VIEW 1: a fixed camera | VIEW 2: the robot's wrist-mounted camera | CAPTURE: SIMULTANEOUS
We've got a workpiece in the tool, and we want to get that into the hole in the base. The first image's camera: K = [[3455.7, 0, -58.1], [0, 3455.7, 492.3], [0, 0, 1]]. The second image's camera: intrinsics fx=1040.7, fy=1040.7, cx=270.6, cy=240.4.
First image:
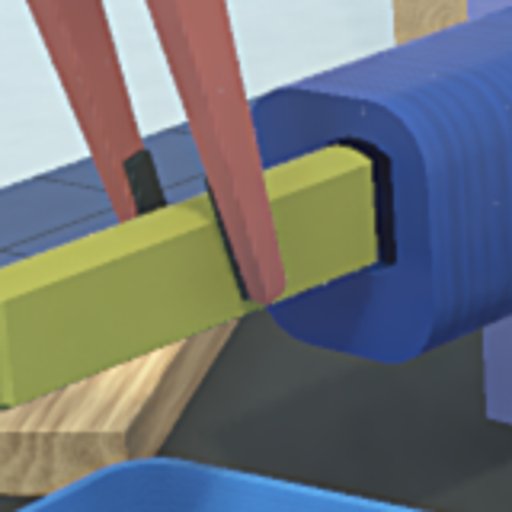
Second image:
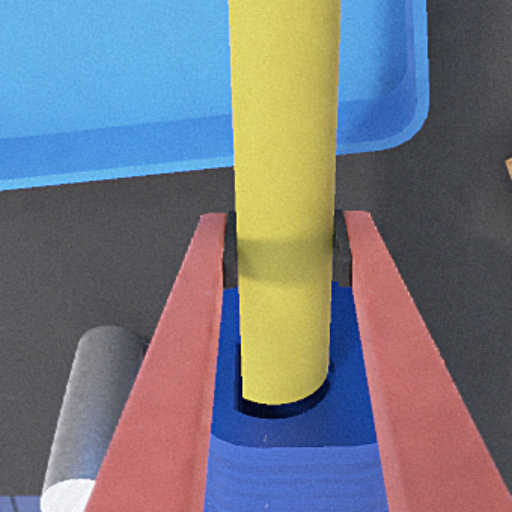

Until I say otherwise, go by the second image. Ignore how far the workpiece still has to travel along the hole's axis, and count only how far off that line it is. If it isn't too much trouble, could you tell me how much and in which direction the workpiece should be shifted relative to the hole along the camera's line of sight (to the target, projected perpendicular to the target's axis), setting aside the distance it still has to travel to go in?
0.7 mm away from the camera
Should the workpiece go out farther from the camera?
Yes
